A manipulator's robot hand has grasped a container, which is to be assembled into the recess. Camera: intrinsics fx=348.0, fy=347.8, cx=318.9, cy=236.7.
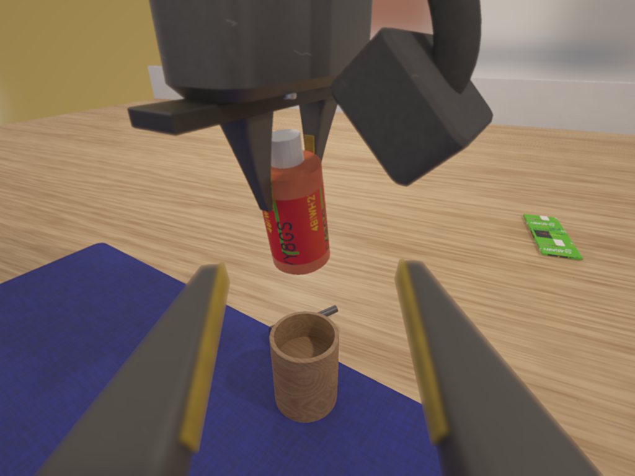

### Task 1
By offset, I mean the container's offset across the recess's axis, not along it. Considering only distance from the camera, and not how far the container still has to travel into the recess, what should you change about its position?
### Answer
Move it closer to the camera
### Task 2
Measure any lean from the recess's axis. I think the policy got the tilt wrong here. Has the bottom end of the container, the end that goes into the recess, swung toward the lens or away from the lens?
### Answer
away
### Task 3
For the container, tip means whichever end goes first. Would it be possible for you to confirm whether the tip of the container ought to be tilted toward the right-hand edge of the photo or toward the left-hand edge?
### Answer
It ought to be tilted toward the left-hand edge.
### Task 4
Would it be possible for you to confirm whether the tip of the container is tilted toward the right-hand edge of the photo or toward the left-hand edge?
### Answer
It is tilted toward the right-hand edge.
